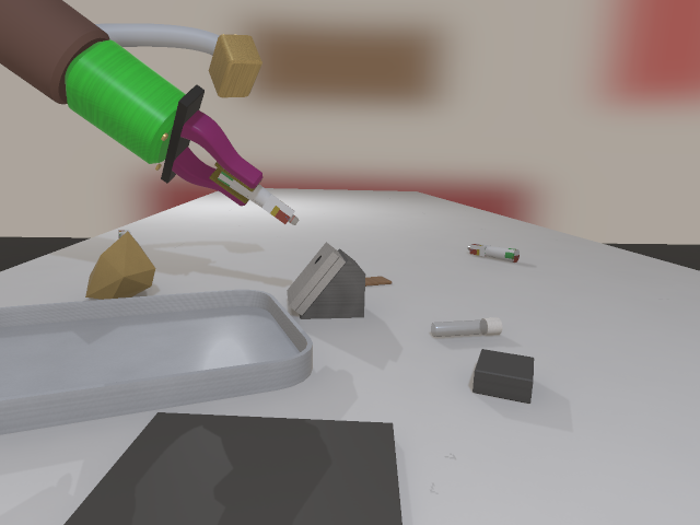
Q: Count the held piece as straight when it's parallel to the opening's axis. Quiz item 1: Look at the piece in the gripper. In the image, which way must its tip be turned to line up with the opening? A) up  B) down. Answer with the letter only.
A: B
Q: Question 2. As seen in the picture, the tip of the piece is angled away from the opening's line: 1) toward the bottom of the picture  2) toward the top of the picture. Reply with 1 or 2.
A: 2
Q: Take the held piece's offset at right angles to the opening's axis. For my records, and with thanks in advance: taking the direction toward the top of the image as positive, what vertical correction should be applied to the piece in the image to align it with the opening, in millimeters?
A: -11 mm
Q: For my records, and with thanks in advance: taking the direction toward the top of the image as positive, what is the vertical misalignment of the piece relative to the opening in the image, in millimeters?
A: +11 mm
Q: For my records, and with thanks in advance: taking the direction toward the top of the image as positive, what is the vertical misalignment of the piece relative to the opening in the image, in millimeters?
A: +11 mm
